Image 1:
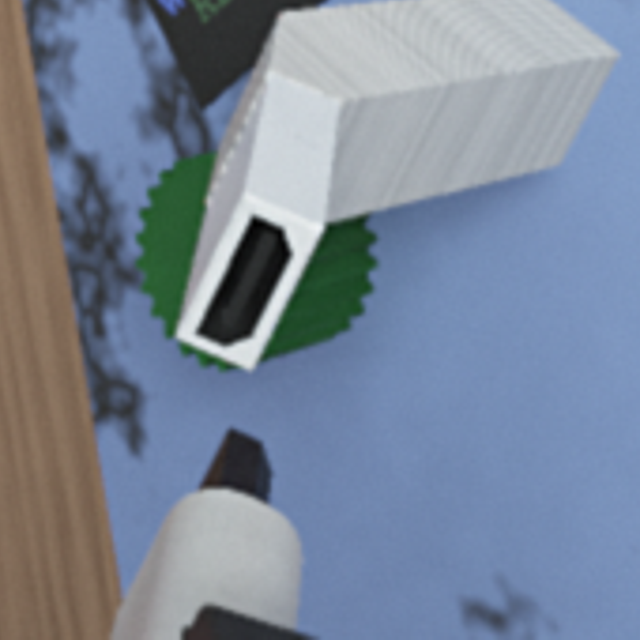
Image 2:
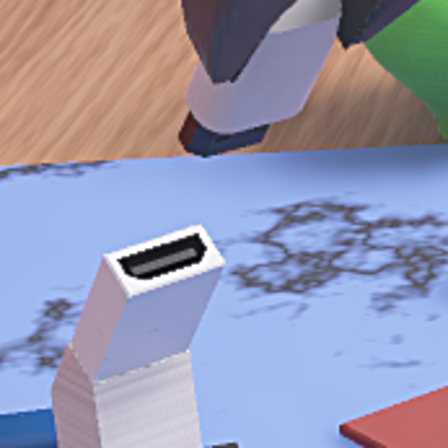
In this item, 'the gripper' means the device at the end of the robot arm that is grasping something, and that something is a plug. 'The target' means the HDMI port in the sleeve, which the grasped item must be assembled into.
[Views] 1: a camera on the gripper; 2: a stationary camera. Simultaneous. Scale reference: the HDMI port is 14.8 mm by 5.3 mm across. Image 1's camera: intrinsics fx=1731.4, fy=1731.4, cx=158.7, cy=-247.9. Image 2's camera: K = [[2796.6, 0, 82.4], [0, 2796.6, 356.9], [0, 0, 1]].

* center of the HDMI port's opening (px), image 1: (247, 285)
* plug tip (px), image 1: (220, 506)
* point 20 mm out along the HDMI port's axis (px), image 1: (221, 422)
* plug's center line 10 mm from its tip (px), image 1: (205, 598)
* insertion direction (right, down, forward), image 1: [0.16, -0.28, 0.95]
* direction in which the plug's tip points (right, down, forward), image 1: [0.14, -0.24, 0.96]
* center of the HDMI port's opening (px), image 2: (165, 258)
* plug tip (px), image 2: (225, 139)
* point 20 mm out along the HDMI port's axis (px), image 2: (196, 181)
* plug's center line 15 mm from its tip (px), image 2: (255, 73)
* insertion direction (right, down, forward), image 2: [-0.21, 0.54, 0.82]
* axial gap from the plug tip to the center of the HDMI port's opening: 0.0308 m
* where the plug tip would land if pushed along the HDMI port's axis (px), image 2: (174, 261)
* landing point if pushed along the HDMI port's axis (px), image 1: (261, 279)
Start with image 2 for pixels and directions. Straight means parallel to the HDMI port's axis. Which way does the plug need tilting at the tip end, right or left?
Right
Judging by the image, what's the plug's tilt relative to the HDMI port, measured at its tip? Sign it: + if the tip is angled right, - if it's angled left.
-1.7°
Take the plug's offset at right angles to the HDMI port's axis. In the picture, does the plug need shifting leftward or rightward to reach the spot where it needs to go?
It needs shifting leftward.
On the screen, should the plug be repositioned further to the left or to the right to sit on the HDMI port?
It should be repositioned further to the left.
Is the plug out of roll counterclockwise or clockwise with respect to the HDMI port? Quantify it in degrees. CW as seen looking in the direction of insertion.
clockwise, 0.9°
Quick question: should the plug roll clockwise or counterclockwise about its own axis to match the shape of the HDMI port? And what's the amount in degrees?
counterclockwise, 0.9°
